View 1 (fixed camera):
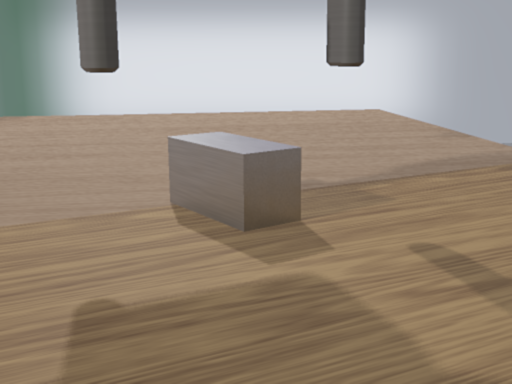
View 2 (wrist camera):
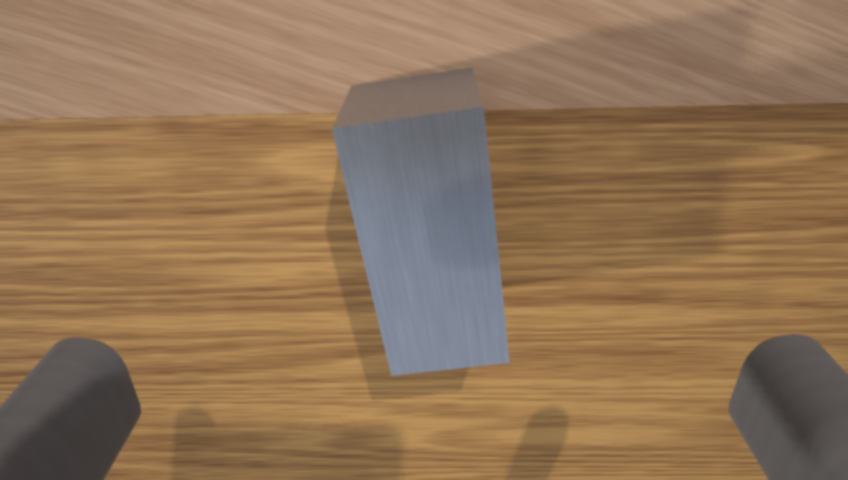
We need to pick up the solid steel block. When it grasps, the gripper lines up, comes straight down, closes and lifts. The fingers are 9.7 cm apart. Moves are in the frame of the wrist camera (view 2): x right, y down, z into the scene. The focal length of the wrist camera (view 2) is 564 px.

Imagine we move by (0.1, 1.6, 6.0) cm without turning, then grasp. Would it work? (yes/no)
no
